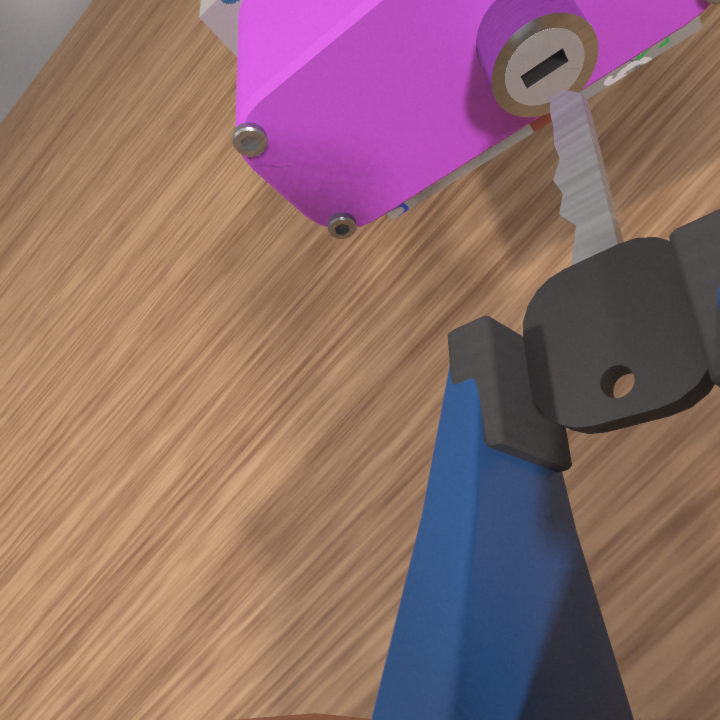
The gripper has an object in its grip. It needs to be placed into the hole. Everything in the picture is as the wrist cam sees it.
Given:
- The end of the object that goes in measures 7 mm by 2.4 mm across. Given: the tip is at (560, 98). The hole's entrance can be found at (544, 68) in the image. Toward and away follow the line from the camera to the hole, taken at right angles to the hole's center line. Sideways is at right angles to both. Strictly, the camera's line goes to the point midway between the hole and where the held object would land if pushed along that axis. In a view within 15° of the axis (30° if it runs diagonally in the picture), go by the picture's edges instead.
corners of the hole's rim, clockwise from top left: (520, 76), (562, 47), (568, 61), (526, 88)
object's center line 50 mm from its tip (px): (625, 395)
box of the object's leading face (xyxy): [549, 89, 570, 106]
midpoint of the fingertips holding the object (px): (601, 303)
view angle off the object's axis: 42 degrees
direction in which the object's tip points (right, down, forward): [0.00, -0.89, 0.45]
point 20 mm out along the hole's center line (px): (583, 141)
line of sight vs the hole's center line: 36 degrees
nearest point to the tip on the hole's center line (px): (561, 101)
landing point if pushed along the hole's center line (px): (542, 65)
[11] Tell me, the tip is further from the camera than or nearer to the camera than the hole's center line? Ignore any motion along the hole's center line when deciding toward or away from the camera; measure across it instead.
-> nearer
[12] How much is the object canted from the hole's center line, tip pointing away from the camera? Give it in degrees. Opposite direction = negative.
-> -3
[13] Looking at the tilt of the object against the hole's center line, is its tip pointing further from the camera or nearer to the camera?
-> nearer
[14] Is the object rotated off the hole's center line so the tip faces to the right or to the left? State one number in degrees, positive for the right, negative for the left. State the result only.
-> 10
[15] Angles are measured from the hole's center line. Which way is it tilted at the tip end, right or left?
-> right
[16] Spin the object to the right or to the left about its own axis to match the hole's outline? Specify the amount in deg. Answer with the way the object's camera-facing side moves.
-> right, 11 degrees
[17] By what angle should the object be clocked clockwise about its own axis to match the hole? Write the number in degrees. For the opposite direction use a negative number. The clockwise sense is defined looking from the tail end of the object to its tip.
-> 11
